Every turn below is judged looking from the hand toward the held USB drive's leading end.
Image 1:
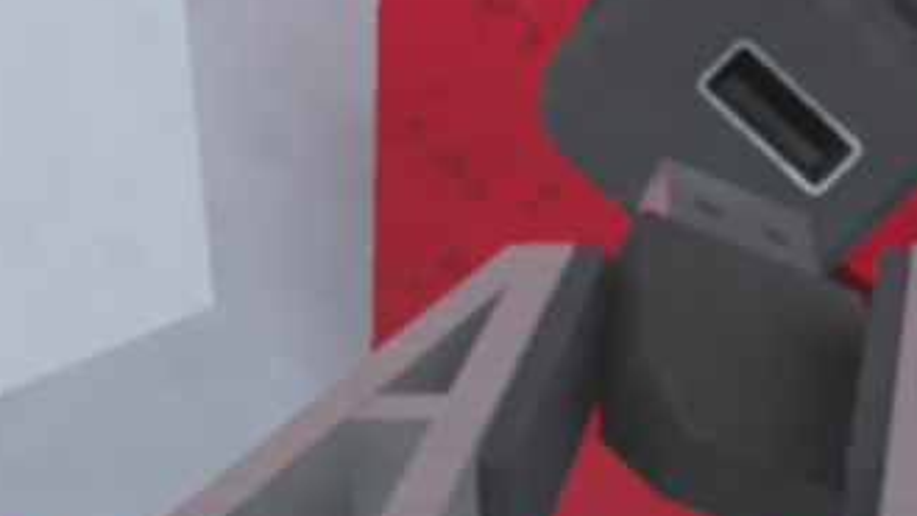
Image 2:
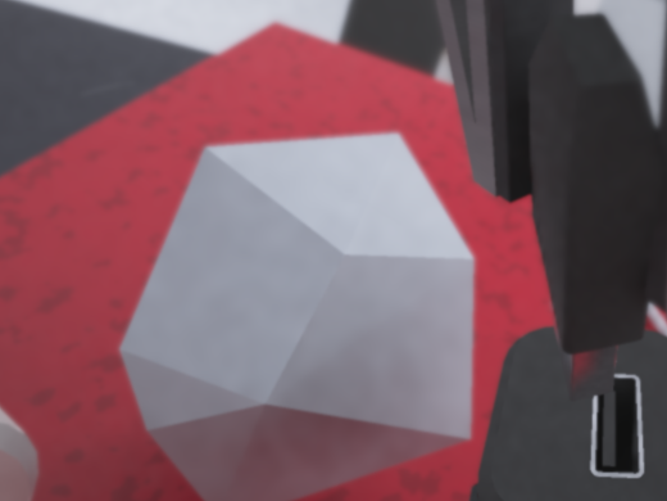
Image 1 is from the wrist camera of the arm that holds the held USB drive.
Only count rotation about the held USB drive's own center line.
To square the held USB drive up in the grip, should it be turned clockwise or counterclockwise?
Counterclockwise
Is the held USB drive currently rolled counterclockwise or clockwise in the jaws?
Clockwise
